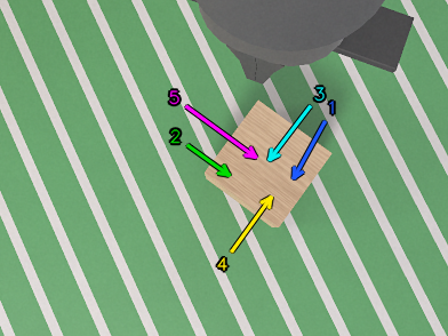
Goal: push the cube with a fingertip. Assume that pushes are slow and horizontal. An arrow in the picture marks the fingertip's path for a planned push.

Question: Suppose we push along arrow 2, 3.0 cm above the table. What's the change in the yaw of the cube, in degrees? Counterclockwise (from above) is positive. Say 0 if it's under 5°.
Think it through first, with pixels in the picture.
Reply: The push goes from (188, 145) to (228, 174).
In the picture, it goes mostly right.
The center of mass is at (265, 166).
The push's line passes below the center of mass.
Pushing right, below the center of mass, turns it counterclockwise.
Answer: 19
